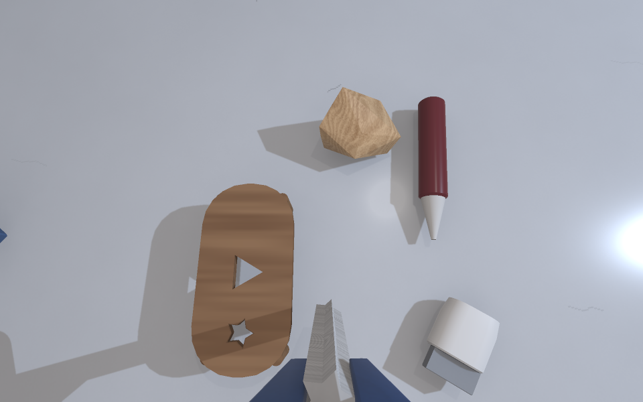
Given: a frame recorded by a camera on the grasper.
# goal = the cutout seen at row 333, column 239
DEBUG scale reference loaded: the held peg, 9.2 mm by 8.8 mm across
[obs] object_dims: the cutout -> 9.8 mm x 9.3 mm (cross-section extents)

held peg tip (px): (327,312)
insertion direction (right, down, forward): [0.02, 0.28, 0.96]
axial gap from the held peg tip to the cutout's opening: 3.7 mm
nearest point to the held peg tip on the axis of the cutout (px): (236,334)
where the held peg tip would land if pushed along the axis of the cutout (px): (327,311)

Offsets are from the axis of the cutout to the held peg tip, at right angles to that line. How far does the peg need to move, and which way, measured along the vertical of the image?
7.5 mm toward the bottom

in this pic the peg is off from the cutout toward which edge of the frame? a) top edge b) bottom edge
a

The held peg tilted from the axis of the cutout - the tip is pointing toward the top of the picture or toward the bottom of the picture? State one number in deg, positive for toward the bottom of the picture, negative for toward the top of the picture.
-9

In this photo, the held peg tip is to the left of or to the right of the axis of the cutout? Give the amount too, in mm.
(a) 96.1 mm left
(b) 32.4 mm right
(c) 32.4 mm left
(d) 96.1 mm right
b
